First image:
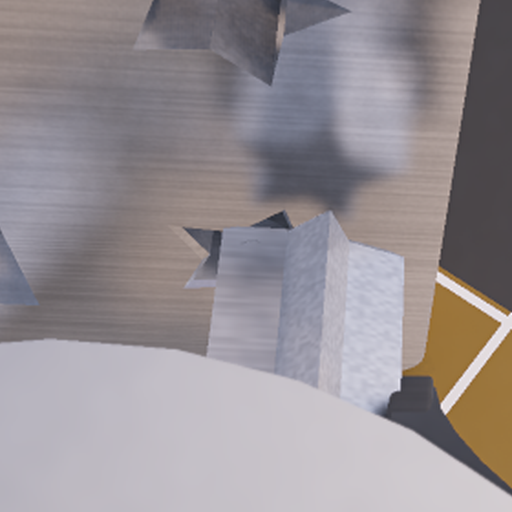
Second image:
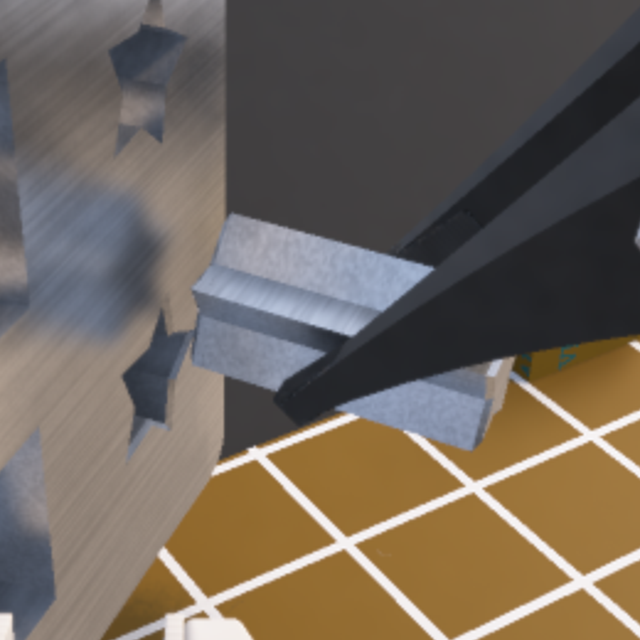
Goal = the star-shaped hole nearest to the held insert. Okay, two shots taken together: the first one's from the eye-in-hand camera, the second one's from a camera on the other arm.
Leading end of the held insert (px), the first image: (310, 250)
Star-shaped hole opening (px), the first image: (258, 261)
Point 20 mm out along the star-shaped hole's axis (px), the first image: (246, 368)
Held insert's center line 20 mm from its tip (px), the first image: (300, 371)
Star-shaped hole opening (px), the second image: (157, 378)
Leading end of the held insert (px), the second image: (214, 288)
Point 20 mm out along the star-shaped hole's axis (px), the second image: (259, 405)
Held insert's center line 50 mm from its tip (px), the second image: (485, 366)
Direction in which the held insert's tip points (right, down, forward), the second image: [-0.91, -0.29, 0.31]
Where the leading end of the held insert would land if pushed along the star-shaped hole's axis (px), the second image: (178, 279)
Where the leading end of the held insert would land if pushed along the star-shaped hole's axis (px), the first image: (313, 212)
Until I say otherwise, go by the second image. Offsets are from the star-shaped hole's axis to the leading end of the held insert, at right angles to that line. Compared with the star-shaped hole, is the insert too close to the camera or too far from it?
Too close
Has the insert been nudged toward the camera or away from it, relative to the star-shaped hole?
Toward it
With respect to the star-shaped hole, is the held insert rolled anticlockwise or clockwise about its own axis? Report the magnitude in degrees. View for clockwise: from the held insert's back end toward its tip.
Anticlockwise, 4.8°
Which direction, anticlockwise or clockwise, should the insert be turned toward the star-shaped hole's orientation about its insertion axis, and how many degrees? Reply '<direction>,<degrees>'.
clockwise,4.8
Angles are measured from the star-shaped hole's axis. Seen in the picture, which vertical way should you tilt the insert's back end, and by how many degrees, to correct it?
Up, 2.6°
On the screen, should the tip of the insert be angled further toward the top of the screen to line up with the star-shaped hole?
No
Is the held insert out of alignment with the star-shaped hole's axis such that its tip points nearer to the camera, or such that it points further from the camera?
Nearer
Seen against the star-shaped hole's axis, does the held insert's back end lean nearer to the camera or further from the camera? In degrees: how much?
Further, 1.7°
